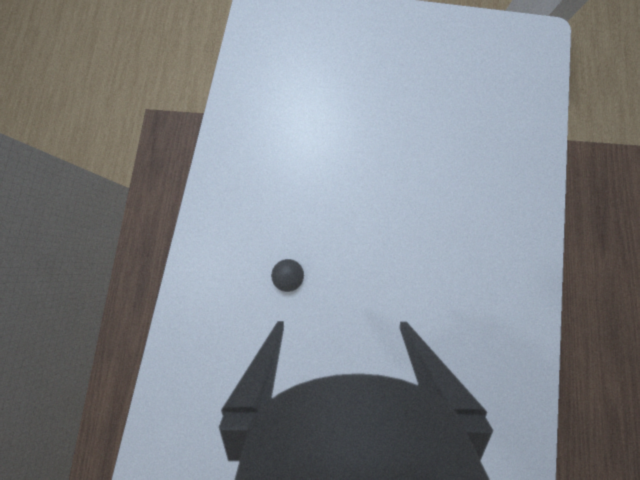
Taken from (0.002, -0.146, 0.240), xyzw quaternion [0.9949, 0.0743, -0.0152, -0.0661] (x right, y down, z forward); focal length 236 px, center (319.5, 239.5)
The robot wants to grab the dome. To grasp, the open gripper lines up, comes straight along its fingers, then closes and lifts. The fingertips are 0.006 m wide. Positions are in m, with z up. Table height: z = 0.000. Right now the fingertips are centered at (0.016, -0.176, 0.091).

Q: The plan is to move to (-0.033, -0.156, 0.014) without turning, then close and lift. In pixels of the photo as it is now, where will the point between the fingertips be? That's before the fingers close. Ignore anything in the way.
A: (286, 277)

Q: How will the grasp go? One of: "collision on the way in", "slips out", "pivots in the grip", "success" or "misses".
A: slips out
